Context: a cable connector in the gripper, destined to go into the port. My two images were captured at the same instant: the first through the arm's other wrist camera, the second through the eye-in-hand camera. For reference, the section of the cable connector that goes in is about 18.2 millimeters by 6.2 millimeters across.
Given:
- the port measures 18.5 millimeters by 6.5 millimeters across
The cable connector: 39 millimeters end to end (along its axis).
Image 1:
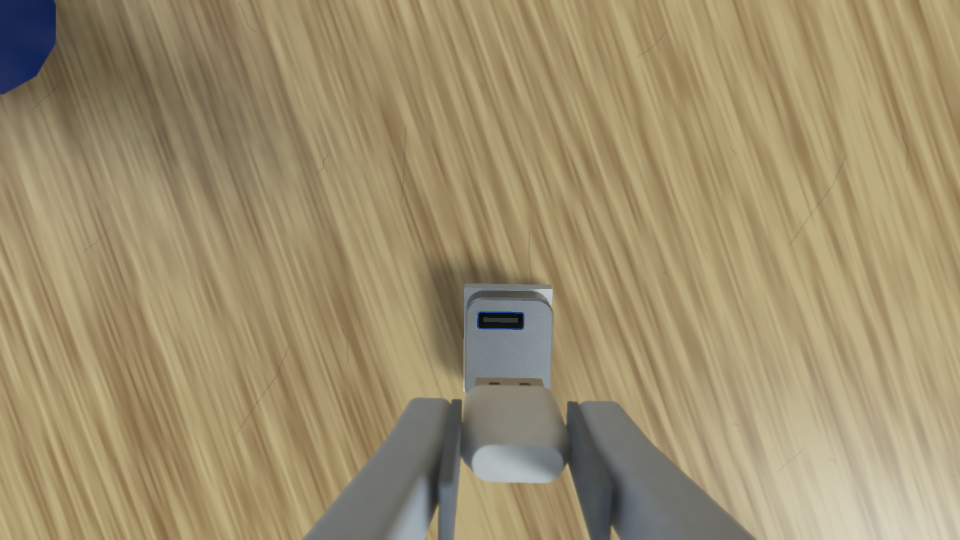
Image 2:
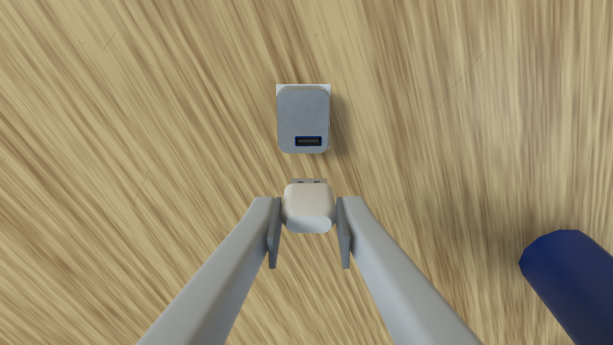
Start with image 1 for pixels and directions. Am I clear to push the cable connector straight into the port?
Yes. It's lined up and straight, so slide it straight in.
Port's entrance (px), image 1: (500, 320)
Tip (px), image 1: (508, 388)
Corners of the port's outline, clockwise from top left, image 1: (478, 312), (523, 313), (522, 328), (478, 327)
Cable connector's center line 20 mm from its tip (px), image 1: (512, 420)
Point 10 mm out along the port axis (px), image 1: (501, 326)
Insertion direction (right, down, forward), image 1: [0.01, -0.15, 0.99]
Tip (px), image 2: (308, 183)
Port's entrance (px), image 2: (308, 141)
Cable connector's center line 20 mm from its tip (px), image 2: (308, 201)
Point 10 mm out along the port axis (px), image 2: (308, 145)
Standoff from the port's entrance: 75.1 mm
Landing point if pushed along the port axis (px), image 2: (308, 141)
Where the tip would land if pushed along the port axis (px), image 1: (500, 320)
